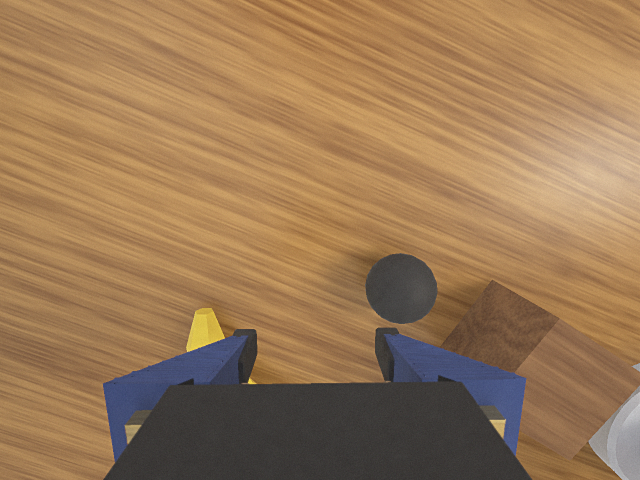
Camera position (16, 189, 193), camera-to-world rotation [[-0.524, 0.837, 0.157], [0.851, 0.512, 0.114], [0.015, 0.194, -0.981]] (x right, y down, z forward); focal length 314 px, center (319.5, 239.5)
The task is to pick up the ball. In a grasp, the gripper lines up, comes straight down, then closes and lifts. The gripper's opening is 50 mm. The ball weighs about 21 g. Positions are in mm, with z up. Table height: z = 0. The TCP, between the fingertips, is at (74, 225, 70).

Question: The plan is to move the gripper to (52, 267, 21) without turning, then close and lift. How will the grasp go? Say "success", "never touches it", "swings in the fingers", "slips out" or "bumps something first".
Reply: success
